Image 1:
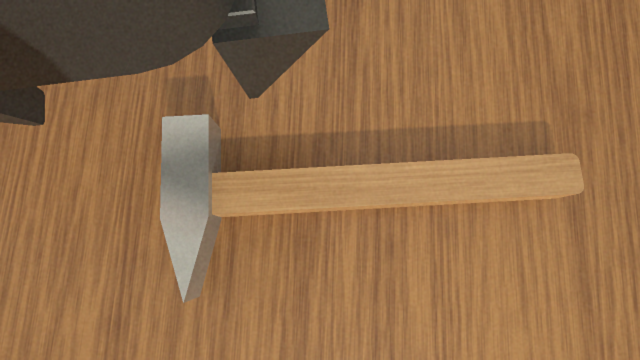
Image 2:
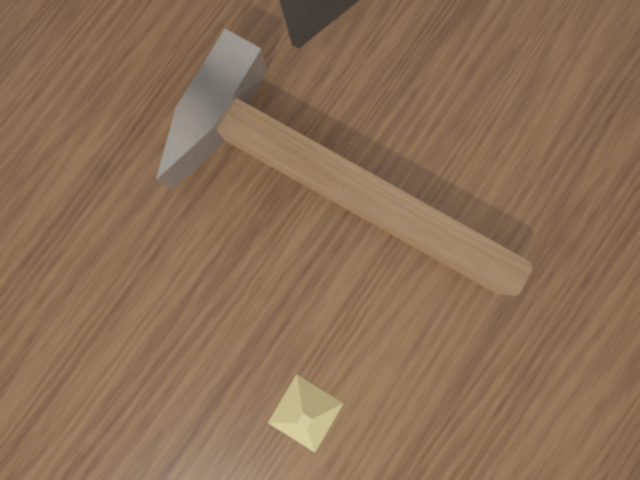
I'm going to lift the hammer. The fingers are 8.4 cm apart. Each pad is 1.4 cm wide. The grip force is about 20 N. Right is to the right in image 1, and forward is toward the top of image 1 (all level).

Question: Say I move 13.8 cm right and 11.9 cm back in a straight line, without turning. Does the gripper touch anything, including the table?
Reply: No
